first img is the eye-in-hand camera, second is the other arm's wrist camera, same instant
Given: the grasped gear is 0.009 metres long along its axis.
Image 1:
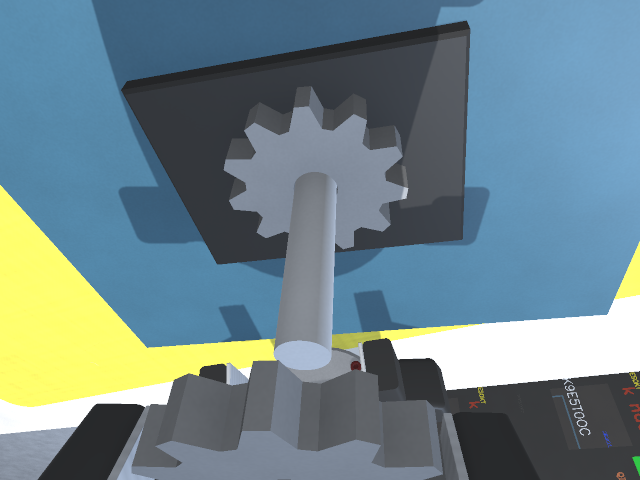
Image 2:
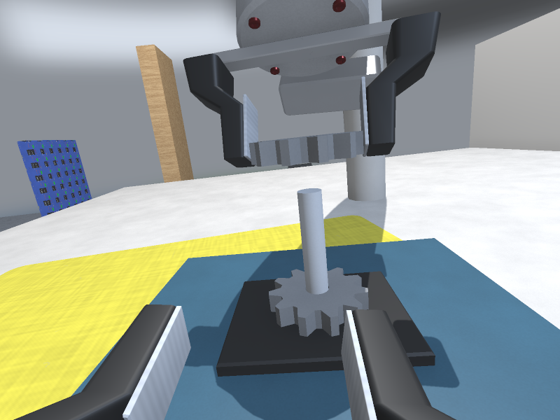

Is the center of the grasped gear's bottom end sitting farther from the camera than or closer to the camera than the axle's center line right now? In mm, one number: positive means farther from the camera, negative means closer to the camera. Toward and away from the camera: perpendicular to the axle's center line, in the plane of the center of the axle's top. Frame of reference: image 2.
0
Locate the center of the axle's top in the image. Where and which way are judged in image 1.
x=302, y=356
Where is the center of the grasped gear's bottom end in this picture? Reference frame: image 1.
x=296, y=431
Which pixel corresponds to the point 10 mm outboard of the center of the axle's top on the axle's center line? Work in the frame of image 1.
x=298, y=405
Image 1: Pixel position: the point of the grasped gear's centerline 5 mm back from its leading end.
x=293, y=462
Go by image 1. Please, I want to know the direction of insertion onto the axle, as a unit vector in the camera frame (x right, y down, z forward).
[0.04, -0.74, 0.68]
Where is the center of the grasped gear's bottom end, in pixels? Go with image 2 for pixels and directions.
x=306, y=158
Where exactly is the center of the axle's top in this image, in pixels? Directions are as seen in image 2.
x=309, y=190
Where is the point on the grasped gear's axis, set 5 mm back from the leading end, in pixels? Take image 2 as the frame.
x=305, y=147
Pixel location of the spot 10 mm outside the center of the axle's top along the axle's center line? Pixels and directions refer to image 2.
x=307, y=168
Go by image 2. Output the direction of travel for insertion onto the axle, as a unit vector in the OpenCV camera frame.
[0.11, 0.96, 0.25]
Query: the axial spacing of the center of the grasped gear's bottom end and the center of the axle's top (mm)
15
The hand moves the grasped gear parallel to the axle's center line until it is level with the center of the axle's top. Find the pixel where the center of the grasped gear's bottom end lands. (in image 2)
x=309, y=190
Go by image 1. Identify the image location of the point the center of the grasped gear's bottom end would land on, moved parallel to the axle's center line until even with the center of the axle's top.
x=302, y=355
